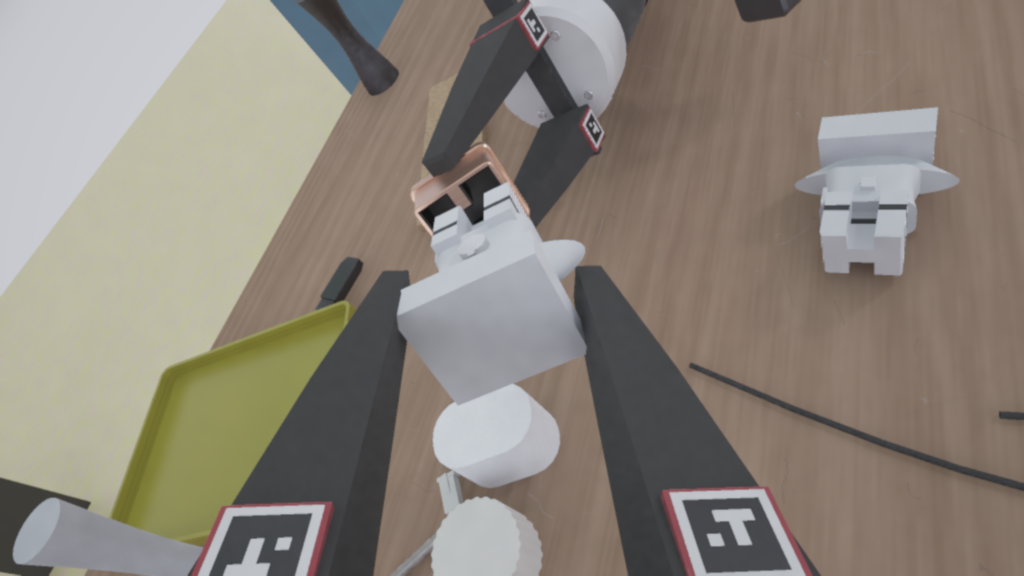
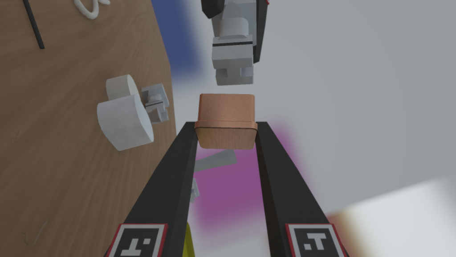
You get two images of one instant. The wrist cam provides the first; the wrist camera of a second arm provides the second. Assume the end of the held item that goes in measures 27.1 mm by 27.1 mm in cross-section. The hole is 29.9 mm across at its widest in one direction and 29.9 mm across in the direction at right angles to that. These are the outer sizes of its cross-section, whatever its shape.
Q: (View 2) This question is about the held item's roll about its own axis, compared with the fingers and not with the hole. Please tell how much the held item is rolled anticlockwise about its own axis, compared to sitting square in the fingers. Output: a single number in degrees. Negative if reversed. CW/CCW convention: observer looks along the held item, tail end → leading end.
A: 26.4
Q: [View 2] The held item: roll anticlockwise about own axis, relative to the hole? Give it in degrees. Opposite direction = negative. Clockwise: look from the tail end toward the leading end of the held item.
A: -4.9
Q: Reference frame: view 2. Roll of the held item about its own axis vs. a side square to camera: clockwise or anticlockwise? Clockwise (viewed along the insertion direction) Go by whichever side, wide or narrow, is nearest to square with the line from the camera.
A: Clockwise
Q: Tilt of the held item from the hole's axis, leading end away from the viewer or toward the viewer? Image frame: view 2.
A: Toward
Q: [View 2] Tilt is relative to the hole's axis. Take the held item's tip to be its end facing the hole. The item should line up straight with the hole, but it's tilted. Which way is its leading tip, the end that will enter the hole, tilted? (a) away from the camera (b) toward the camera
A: b
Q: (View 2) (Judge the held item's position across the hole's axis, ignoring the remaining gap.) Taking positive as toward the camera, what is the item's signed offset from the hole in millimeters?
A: +5.7 mm
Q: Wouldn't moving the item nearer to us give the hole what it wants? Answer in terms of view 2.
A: No
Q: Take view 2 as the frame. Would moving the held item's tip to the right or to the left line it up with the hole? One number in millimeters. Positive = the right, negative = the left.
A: -3.4
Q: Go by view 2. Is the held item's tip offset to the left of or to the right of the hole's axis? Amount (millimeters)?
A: 3.4 mm right
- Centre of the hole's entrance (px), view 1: [476, 222]
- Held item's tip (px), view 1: [490, 230]
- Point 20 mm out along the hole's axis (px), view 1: [481, 243]
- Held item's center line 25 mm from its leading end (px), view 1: [491, 268]
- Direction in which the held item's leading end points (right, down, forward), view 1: [-0.04, -0.55, 0.83]
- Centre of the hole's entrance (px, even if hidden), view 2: [227, 106]
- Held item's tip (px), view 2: [233, 72]
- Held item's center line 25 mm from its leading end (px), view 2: [234, 47]
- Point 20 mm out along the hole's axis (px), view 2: [228, 81]
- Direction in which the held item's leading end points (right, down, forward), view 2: [-0.03, 0.87, -0.50]
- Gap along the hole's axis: 23.7 mm
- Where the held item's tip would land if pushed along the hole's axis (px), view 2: [232, 102]
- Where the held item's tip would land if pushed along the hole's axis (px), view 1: [483, 206]
